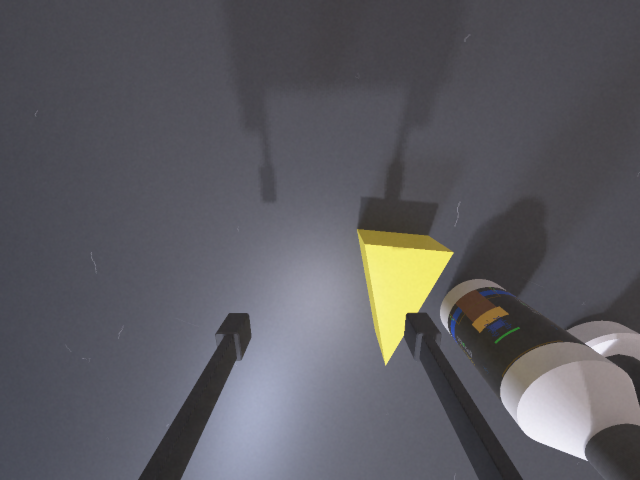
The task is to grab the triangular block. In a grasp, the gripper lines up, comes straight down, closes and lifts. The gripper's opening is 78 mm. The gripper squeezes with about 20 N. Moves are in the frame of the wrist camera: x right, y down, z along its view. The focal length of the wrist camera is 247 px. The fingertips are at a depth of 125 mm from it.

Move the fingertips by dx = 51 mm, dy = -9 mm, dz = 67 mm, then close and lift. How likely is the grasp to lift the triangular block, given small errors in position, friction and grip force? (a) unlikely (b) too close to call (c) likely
c

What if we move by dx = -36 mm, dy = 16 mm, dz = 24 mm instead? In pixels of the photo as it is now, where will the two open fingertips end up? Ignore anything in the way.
(202, 339) and (331, 339)

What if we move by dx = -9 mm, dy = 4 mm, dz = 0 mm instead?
(232, 333) and (386, 332)

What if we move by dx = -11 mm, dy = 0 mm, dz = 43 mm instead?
(252, 303) and (366, 303)

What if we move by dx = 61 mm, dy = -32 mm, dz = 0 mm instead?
(370, 263) and (526, 261)
